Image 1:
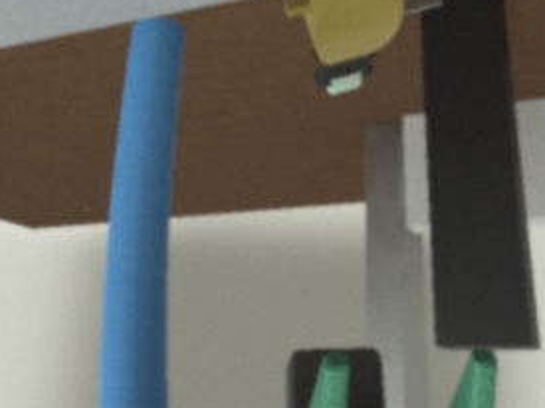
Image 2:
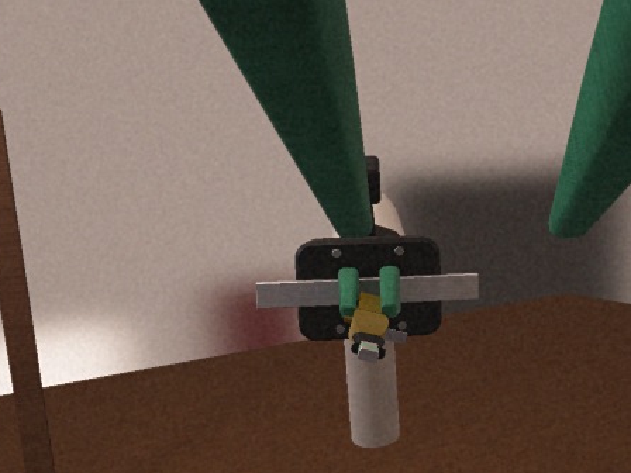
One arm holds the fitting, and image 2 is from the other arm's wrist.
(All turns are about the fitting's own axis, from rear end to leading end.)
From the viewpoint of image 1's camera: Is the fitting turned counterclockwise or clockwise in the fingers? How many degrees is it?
counterclockwise, 17°

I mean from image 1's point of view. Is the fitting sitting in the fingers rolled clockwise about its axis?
no
